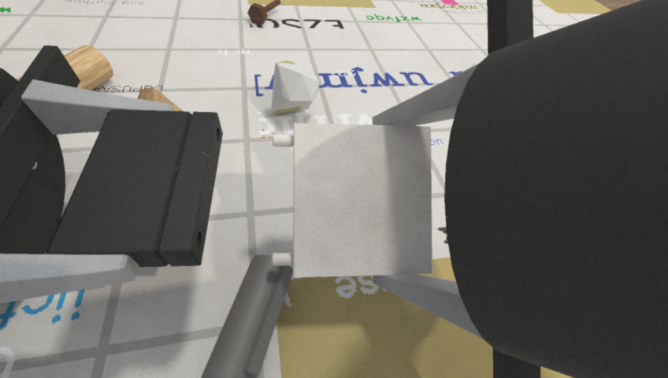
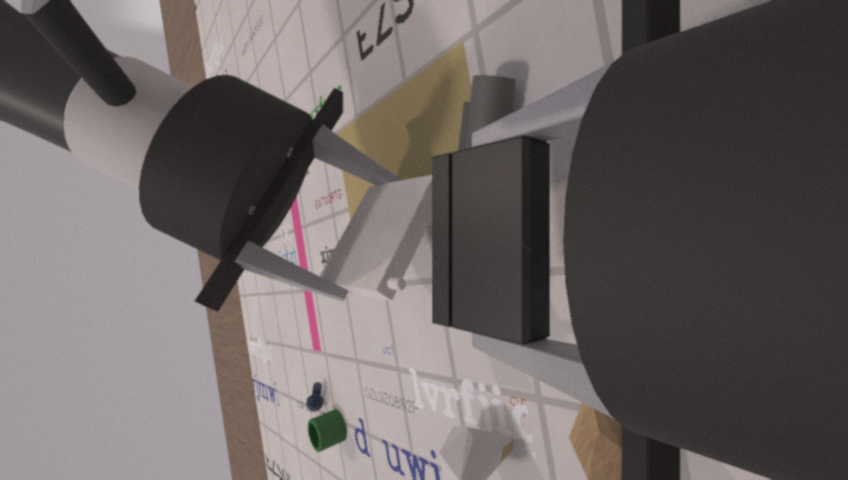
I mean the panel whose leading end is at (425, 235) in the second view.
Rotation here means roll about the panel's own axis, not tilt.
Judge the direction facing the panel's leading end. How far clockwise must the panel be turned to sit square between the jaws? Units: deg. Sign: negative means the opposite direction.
0

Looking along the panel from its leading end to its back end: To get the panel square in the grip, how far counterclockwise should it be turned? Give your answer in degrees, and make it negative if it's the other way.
0
